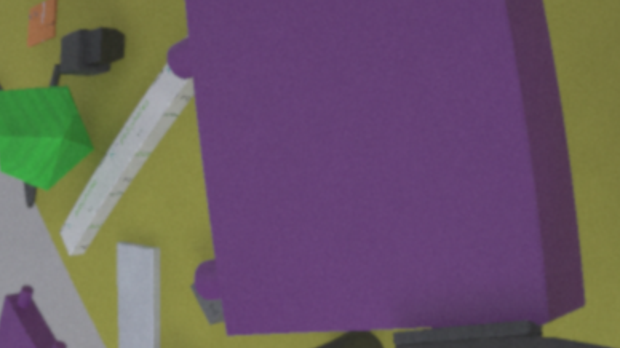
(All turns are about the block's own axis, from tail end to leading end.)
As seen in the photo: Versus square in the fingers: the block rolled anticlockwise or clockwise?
Anticlockwise

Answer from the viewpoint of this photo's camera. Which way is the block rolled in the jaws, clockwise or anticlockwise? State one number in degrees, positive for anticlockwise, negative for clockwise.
14
